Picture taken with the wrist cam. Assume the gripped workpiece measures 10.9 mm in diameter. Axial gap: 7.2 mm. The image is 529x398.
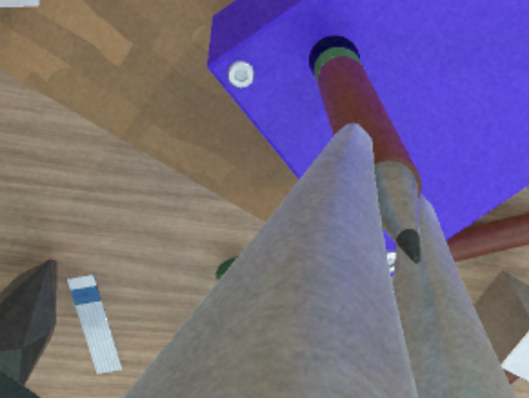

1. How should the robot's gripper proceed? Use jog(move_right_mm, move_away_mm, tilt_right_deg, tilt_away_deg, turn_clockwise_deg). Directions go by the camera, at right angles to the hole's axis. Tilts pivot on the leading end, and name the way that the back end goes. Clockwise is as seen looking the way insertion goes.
jog(0.1, 0.1, 0, 0, 0)
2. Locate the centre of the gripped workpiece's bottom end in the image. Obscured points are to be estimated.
(337, 69)
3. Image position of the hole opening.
(334, 60)
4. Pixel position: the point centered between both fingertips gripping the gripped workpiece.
(386, 170)
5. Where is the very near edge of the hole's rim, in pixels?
(324, 37)
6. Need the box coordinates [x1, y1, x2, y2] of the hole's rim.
[308, 35, 360, 85]
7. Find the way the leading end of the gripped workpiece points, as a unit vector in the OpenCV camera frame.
[-0.21, -0.41, 0.89]
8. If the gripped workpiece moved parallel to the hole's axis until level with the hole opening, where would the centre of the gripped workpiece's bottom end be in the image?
(334, 60)
